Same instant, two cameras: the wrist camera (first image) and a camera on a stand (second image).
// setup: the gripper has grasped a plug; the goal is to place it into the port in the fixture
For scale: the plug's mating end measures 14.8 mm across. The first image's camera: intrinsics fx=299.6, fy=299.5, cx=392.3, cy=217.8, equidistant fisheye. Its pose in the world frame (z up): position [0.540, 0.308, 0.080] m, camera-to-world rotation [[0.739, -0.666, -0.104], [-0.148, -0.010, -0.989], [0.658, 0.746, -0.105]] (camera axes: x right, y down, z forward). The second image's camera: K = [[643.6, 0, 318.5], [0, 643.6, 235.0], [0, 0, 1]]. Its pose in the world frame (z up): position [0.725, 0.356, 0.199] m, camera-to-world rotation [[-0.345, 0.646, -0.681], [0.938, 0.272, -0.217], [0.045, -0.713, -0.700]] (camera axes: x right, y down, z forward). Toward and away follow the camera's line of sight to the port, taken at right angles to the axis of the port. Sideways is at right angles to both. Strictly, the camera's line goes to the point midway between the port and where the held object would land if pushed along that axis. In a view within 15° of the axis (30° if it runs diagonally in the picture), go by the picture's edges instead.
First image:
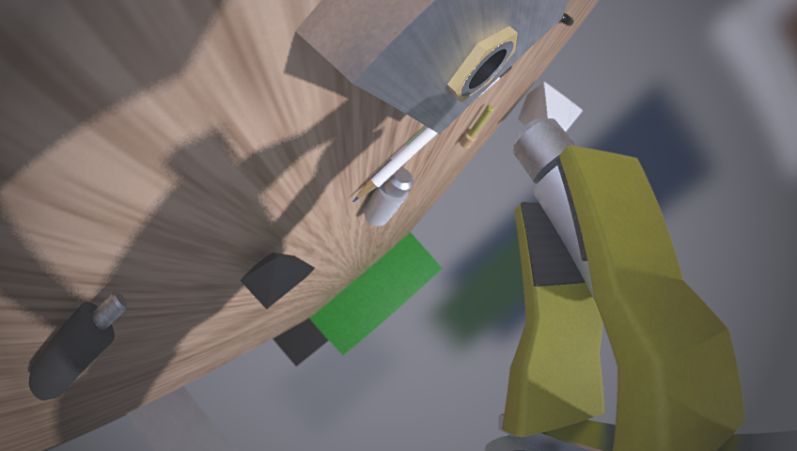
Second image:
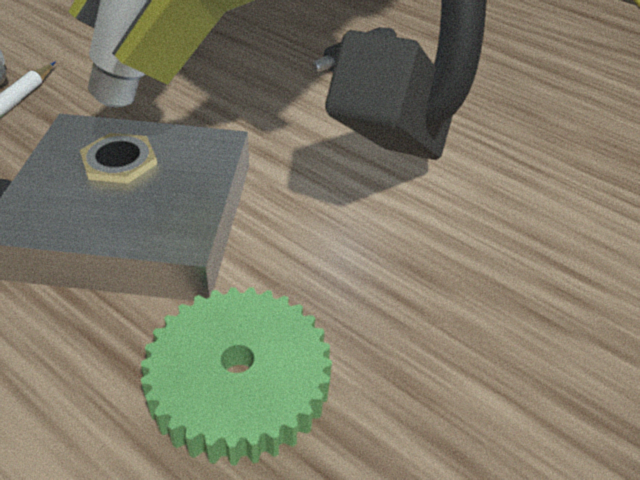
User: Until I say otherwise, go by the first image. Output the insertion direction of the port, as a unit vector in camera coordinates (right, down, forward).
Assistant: [-0.66, -0.75, 0.11]
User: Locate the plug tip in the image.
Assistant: (530, 131)
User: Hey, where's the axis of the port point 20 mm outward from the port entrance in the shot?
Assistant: (541, 121)
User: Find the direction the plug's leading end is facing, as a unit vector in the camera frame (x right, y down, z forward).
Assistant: [-0.41, -0.83, 0.37]
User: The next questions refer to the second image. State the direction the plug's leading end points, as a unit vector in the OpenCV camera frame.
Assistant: [-0.40, 0.72, 0.57]
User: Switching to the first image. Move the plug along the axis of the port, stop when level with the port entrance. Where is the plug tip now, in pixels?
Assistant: (478, 79)
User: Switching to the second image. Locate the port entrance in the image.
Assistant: (117, 153)
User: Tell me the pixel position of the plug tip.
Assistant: (109, 98)
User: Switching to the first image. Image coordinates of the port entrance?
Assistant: (487, 69)
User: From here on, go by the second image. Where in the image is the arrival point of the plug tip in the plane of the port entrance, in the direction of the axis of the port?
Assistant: (120, 146)
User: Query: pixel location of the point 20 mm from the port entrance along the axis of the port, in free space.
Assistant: (107, 104)
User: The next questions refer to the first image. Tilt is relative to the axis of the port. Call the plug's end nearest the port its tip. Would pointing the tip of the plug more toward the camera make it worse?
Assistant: No
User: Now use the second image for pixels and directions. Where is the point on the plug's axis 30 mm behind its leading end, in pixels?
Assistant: (130, 15)
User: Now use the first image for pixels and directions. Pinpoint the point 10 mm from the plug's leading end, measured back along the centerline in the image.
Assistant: (552, 160)
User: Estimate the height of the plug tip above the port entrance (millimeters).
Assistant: 19.9 mm
